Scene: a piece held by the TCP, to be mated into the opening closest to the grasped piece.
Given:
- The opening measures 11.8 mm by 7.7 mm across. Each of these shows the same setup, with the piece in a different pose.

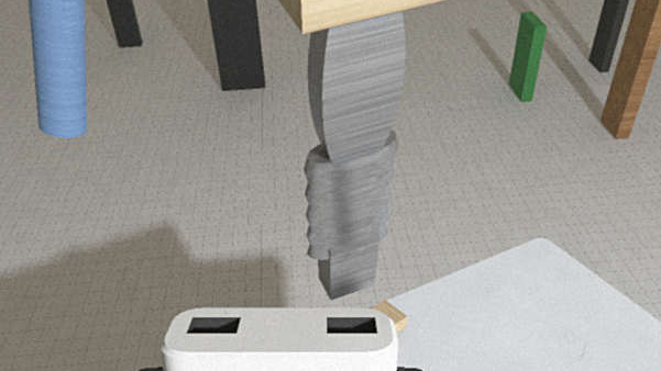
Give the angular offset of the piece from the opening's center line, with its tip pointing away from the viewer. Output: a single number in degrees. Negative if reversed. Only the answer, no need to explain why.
28
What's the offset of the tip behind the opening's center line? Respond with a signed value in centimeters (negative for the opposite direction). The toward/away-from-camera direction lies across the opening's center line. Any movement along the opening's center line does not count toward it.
0.02
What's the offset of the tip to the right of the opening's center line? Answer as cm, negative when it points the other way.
-0.15
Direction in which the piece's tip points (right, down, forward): [0.00, 0.58, 0.81]

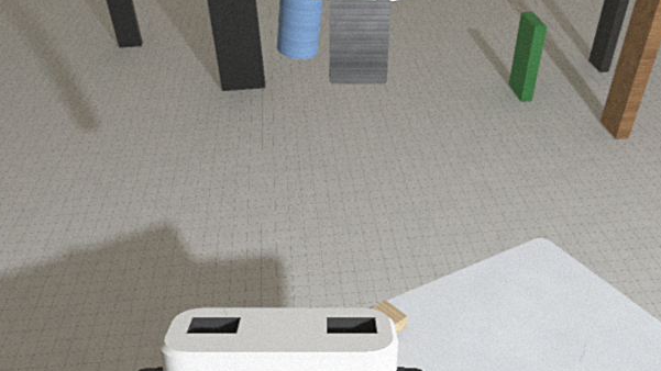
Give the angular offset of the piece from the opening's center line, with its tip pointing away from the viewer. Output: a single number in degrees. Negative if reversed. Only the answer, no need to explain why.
0
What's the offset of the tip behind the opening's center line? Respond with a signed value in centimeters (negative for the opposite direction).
0.00
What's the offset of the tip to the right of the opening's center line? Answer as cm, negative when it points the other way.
0.00
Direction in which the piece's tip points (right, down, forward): [0.00, 0.89, 0.45]

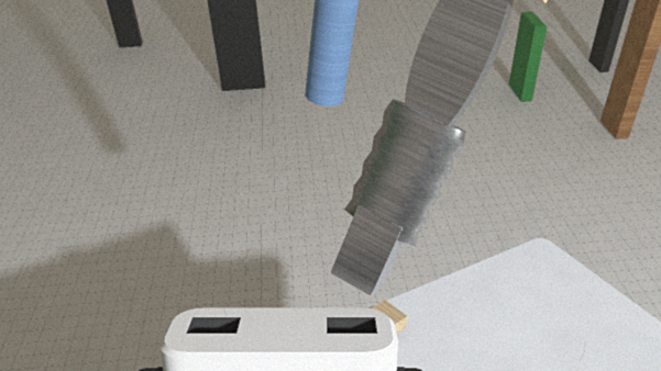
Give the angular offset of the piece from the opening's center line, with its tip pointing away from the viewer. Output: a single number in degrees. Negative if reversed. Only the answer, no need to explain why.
-1
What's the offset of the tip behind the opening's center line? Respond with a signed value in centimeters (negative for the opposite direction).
0.24
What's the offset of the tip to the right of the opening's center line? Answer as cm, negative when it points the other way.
0.07
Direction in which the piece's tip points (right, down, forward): [-0.35, 0.84, 0.42]

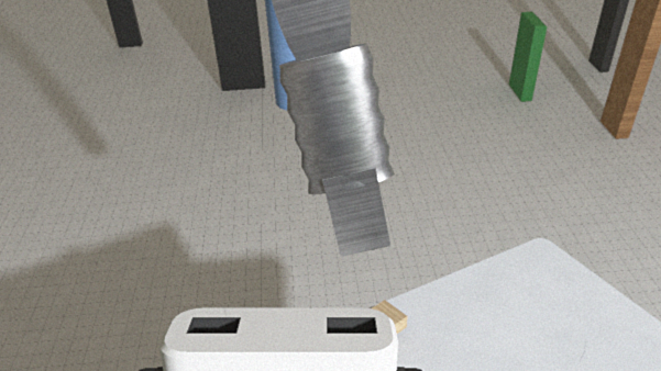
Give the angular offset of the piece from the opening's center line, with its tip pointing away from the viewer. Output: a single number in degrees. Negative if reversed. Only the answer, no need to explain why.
2
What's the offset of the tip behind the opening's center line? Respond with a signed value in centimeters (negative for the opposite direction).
-0.12
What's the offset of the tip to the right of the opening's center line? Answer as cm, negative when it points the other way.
0.24
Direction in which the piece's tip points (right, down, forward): [0.22, 0.86, 0.45]
